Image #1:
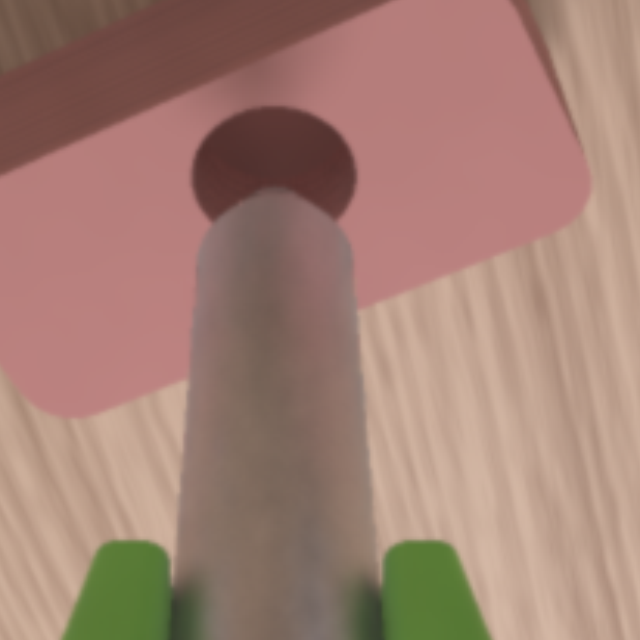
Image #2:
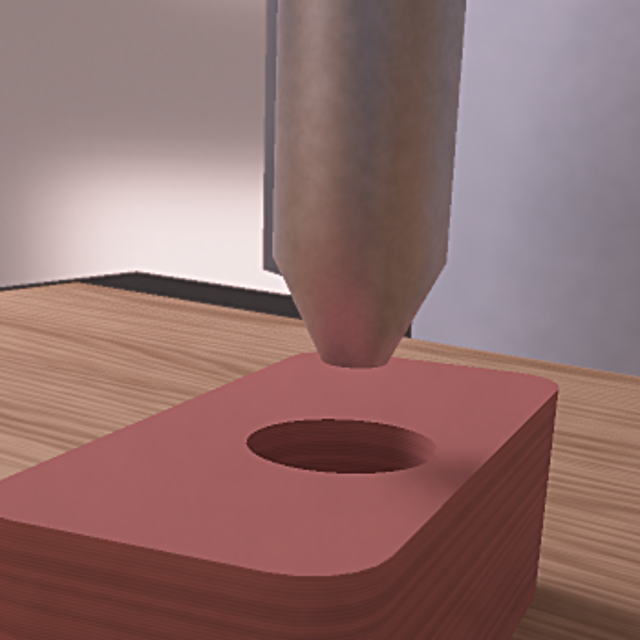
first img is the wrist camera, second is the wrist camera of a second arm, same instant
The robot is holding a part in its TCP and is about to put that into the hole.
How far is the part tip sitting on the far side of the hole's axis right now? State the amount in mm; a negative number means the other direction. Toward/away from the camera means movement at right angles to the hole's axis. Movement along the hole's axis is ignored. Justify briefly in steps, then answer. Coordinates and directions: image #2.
Image #2: tip at (354, 361), hole at (342, 444)
Image #1: tip at (275, 210), hole at (273, 178)
Let g be the gap along the axis, d the offset away from image #2's camera, and s the offset to the right in image #2
s ≈ 1.0 mm
In image #2 it looks 9.5 mm out along the axis: 0.96 g + 0.28 d = 9.5
In image #1 it looks 0.1 mm across the axis (right is positive): -0.67 d - 0.74 s = 0.1
Solving: g = 10.3 mm, d = -1.3 mm
Answer: -1.3
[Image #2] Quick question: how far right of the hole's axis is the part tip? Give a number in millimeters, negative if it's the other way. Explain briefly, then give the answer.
Tip at (354, 361), hole at (342, 444)
Gap along the axis ≈ 10.2 mm
Pushed straight in, it lands at (350, 447)
Its miss has a component of 8.2 px right
Scale that way ≈ 8.54 px/mm
Offset = 8.2 / 8.54 = 1.0 mm
Answer: 1.0
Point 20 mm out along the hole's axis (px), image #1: (273, 266)
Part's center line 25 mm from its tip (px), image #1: (275, 334)
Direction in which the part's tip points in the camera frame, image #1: [0.00, -0.50, 0.87]
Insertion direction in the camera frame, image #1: [0.00, -0.50, 0.86]
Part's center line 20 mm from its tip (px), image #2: (363, 176)
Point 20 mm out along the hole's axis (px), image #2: (350, 271)
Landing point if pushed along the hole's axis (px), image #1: (275, 168)
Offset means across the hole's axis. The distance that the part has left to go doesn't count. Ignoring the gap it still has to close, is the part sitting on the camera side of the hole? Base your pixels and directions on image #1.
Yes
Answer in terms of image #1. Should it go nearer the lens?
No
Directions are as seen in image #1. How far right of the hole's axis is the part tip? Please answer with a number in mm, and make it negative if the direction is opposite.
0.2
